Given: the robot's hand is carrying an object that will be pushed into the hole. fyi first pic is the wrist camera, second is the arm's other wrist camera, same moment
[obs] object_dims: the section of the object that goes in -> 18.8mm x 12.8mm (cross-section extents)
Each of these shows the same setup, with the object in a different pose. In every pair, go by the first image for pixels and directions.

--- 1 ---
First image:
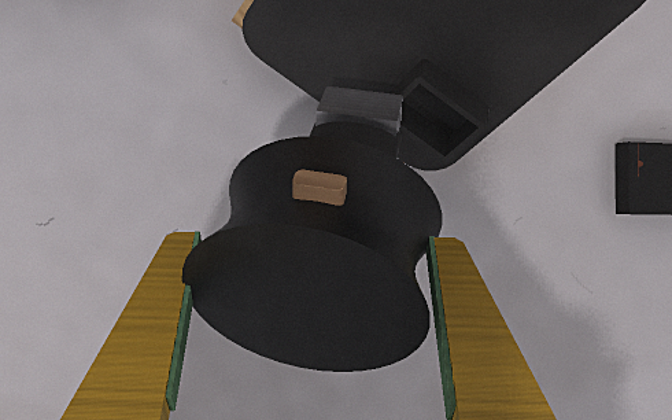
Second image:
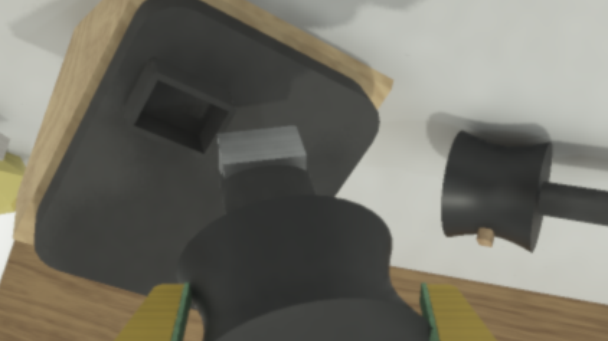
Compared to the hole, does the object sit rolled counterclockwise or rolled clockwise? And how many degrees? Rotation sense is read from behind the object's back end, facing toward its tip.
counterclockwise, 33°
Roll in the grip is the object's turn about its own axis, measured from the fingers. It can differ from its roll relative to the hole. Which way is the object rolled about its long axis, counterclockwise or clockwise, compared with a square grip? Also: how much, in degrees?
clockwise, 1°
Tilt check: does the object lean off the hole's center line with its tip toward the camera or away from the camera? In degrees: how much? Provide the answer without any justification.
away, 5°

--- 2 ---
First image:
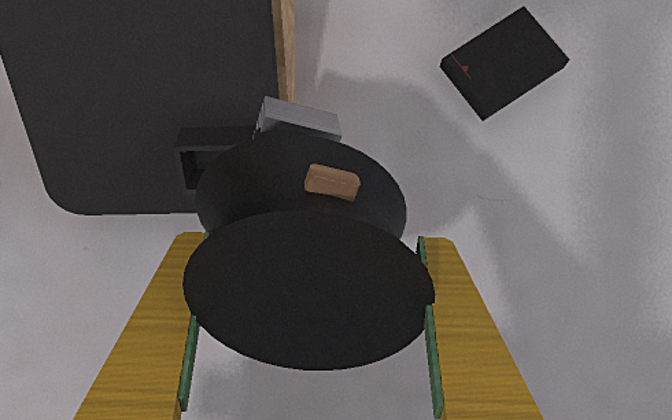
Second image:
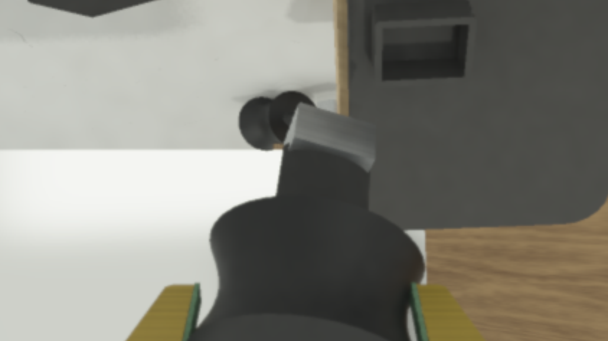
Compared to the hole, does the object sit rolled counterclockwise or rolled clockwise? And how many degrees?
clockwise, 20°
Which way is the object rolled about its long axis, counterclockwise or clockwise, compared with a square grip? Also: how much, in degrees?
clockwise, 17°
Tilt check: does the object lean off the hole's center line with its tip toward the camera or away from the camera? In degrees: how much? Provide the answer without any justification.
away, 8°

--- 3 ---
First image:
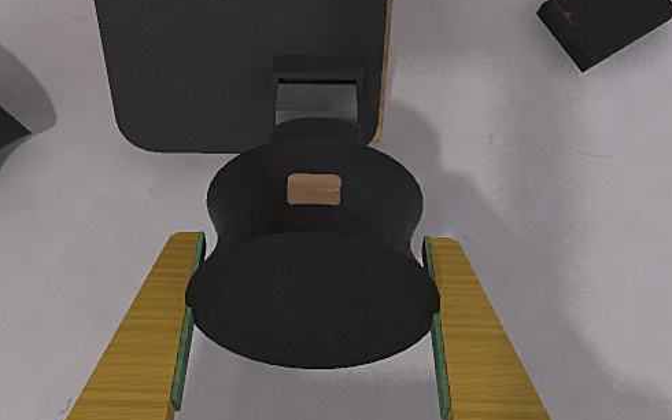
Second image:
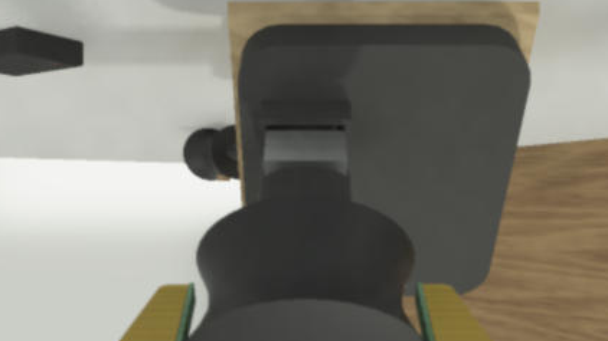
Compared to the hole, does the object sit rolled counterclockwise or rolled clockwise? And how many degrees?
0°
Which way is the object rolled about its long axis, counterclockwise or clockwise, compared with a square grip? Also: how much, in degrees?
0°
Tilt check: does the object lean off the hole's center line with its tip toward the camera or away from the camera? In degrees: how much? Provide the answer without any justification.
0°

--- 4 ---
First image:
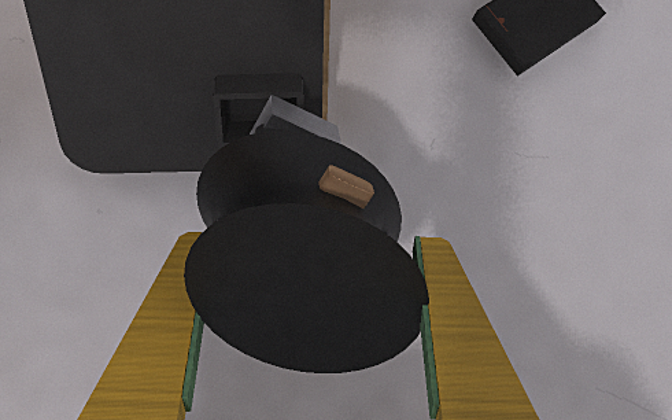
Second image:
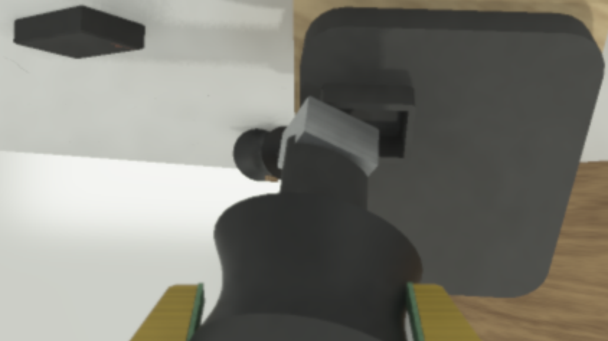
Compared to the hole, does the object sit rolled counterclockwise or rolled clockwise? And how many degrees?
clockwise, 29°
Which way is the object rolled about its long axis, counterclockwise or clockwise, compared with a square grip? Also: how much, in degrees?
clockwise, 28°
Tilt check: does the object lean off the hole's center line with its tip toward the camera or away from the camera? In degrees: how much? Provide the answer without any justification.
away, 9°
